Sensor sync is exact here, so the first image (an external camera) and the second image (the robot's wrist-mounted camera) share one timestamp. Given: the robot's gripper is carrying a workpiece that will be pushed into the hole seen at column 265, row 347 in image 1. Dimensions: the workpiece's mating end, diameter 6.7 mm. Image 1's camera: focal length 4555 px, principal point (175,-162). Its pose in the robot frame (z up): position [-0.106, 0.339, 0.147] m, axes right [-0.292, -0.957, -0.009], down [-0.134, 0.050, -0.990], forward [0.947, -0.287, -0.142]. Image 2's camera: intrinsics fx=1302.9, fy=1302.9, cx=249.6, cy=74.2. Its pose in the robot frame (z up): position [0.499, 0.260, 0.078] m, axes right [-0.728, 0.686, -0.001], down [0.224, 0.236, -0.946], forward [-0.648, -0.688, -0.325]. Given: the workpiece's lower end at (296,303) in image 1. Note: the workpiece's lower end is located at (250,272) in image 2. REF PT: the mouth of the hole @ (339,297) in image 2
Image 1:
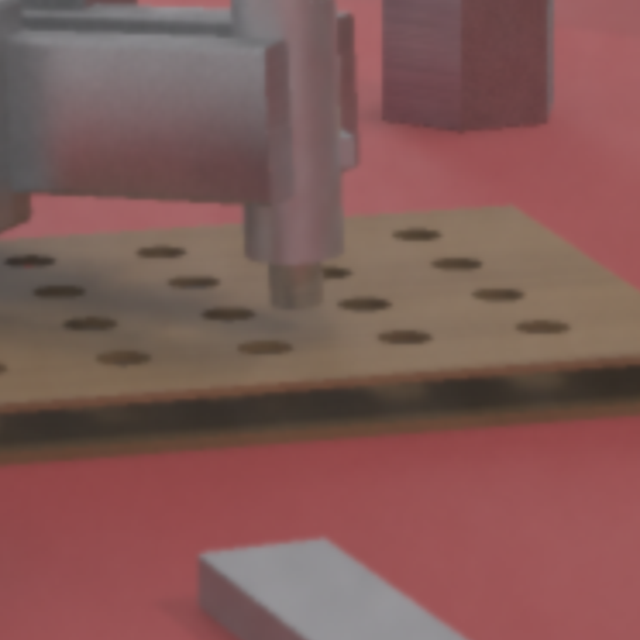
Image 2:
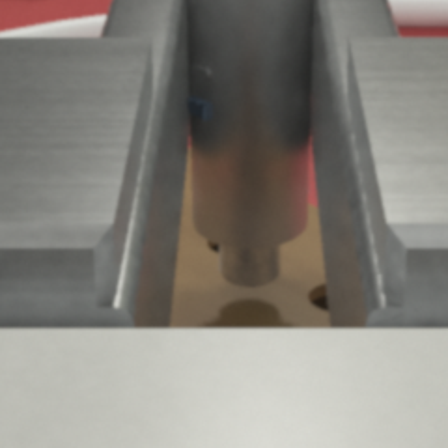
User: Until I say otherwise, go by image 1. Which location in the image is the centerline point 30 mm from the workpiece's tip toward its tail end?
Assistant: (286,63)
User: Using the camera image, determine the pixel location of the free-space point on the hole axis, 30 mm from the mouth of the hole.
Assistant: (263,104)
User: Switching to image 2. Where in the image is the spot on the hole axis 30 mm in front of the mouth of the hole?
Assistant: (345,36)
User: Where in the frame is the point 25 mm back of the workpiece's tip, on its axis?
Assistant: (250,57)
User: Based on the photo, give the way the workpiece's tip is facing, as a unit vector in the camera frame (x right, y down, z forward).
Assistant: [0.00, 0.93, 0.37]
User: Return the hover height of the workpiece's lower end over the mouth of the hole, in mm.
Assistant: 3.2 mm
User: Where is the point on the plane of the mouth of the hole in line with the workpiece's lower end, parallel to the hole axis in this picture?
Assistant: (250,298)
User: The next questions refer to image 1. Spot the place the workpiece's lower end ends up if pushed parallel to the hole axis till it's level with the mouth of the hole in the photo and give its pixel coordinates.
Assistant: (297,329)
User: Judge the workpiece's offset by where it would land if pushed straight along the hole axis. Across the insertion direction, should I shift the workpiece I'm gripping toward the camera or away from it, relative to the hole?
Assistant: I should shift it toward the camera.
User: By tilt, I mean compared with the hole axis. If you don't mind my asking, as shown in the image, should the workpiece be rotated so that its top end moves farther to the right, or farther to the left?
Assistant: Its top end should move 2° farther to the right.
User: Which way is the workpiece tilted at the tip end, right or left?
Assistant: Right
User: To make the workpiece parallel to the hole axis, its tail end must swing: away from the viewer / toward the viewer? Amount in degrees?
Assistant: toward, 1°
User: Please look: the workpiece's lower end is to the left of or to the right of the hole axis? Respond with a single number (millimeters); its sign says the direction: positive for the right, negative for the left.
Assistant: 3.9
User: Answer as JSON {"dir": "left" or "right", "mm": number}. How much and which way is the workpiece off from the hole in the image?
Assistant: {"dir": "right", "mm": 3.9}
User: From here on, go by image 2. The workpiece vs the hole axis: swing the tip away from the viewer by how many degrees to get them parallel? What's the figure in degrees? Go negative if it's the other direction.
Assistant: -2
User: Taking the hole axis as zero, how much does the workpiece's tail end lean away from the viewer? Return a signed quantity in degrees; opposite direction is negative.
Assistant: -2
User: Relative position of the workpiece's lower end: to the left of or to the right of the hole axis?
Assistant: left
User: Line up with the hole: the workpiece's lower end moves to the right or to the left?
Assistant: right
